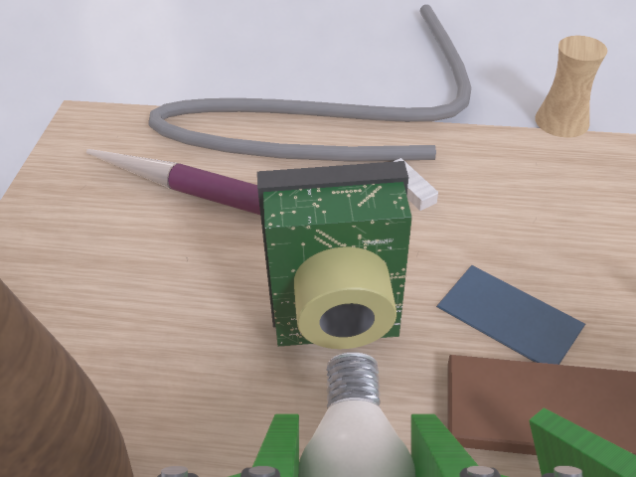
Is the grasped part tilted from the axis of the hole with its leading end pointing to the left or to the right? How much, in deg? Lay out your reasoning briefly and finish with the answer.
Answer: Leading end at (352, 364)
30 mm back along its center line: (356, 475)
If it were straight, that would be at (367, 471)
The difference has a component of 11.6 px to the left
At about 4.2 px/mm, that's 11.6 / 4.2 = 2.8 mm
Its back end leans asin(2.8 / 30) = 5° that way, so its leading end points to the right
So: right, 5 degrees

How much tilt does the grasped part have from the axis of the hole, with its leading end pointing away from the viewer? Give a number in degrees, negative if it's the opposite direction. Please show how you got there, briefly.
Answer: If it were straight, the grasped part would be seen about 57° from end-on
It's seen about 60° from end-on
Its back end leans 60 - 57 = 3° away from the viewer, so its leading end points toward the viewer
So: -3

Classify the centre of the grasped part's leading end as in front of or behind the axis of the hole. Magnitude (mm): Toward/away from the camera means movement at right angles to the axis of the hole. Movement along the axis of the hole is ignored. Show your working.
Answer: Leading end at (352, 364), hole at (347, 320)
Gap along the axis ≈ 12.8 mm
Pushed straight in, it lands at (346, 325)
Its miss has a component of 4.9 px away from the viewer
Scale that way ≈ 2.16 px/mm
Offset = 4.9 / 2.16 = 2.3 mm
So: behind, 2.3 mm
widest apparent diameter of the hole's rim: 56 px
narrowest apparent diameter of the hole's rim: 33 px
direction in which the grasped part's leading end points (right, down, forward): [0.00, -0.77, 0.64]
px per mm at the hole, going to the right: 3.6
